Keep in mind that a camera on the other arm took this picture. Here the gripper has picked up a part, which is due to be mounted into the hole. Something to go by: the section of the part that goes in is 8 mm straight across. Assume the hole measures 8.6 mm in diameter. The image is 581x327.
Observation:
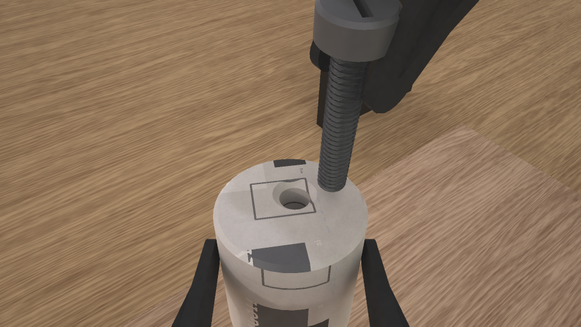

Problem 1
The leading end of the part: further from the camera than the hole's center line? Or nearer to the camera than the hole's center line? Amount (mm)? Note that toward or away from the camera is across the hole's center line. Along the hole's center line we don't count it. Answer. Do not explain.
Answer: 2 mm further
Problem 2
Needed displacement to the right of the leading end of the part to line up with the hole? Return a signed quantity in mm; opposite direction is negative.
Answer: -10
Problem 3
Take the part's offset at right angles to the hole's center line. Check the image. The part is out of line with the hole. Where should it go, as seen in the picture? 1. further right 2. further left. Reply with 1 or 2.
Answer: 2
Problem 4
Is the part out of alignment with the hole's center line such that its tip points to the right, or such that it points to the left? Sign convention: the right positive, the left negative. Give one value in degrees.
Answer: -1
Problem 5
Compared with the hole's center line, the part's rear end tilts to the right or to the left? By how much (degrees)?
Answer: 1° right
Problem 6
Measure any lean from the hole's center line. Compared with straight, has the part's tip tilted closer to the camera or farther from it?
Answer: Farther from the camera.
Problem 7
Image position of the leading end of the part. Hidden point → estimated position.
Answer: (331, 181)
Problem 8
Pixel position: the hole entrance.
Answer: (294, 193)
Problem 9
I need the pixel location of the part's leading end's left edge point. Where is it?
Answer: (317, 180)
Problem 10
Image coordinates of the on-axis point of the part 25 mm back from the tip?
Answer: (341, 113)
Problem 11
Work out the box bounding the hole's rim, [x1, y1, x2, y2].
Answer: [279, 183, 310, 204]
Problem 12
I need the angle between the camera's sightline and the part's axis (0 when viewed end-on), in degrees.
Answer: 38
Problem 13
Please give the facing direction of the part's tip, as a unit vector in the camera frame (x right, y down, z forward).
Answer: [-0.01, 0.64, 0.77]
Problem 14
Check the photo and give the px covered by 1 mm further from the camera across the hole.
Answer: 2.5
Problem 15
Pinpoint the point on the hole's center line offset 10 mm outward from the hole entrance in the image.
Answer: (295, 165)
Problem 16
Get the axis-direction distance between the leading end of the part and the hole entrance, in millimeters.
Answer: 4
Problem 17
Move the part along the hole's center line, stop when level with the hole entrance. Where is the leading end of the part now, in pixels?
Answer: (330, 191)
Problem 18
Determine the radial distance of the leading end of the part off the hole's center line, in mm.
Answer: 10
